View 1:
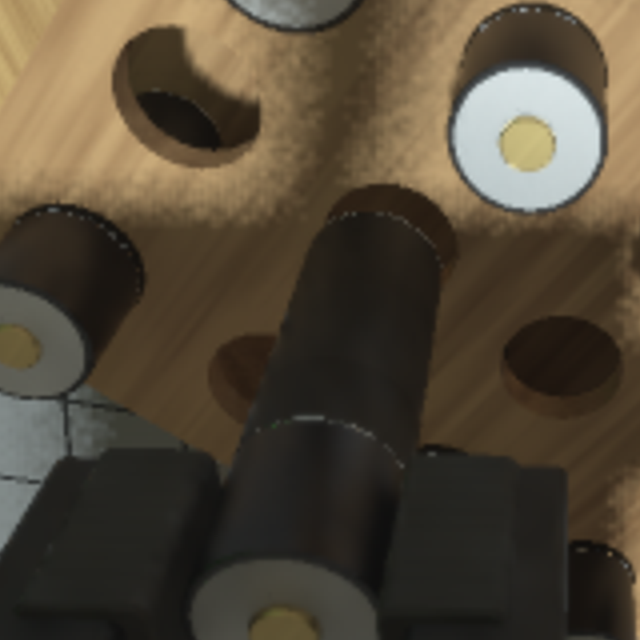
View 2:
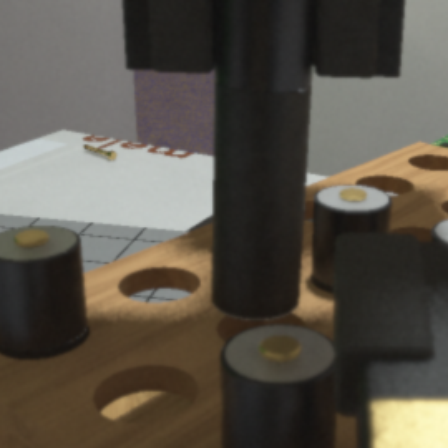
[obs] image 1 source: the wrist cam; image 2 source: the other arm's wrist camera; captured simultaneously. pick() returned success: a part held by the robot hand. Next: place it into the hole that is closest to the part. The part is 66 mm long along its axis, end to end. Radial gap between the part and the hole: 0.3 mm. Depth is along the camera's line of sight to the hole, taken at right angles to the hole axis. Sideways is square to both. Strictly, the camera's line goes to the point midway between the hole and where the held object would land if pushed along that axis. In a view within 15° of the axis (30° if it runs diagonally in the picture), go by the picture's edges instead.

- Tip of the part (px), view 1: (374, 272)
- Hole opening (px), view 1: (390, 245)
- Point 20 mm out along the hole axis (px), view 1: (368, 320)
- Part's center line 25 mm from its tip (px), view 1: (349, 375)
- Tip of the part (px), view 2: (255, 300)
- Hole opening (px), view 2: (261, 327)
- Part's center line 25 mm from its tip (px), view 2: (259, 187)
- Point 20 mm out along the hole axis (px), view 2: (262, 240)
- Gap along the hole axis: 6.7 mm
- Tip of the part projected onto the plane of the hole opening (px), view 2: (255, 328)
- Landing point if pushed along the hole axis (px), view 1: (381, 249)
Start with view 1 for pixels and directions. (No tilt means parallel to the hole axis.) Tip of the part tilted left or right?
Left
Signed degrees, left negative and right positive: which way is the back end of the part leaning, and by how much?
+1.5°
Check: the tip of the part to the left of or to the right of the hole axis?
Left
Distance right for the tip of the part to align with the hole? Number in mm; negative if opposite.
+1.0
